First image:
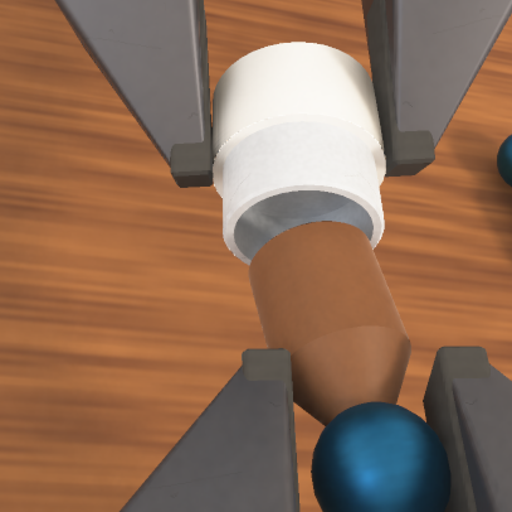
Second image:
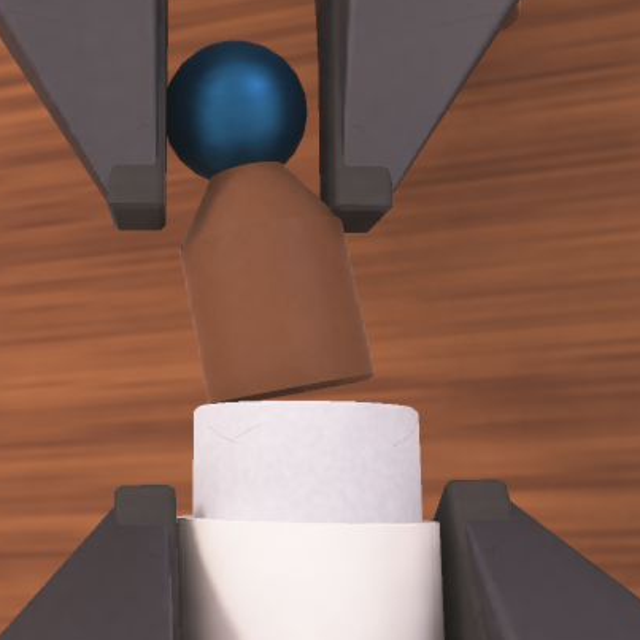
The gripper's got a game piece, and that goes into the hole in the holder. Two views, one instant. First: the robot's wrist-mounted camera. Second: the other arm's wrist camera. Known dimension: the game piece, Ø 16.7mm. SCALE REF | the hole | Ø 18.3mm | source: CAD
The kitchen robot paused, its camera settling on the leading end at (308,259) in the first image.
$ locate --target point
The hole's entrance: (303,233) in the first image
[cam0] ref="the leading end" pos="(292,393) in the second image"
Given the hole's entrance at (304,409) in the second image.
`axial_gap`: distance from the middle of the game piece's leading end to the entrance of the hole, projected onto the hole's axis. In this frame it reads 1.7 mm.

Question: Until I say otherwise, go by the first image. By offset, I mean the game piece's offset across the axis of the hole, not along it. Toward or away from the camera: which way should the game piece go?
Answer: Toward the camera
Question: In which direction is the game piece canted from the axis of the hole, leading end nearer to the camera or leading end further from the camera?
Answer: further
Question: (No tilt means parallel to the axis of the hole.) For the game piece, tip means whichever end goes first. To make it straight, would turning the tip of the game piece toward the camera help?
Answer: Yes
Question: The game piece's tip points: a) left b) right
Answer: a
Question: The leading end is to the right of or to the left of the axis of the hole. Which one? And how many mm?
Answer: 0 mm
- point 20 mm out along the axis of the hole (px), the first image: (314,375)
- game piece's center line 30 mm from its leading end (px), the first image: (381,477)
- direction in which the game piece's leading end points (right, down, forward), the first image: [-0.19, -0.69, 0.69]
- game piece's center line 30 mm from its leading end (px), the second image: (233,109)
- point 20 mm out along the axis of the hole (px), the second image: (301,207)
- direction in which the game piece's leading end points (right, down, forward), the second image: [0.18, 0.97, -0.17]
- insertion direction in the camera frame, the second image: [-0.02, 0.97, -0.22]
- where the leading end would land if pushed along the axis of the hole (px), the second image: (292,411)
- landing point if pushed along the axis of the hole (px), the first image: (307,249)
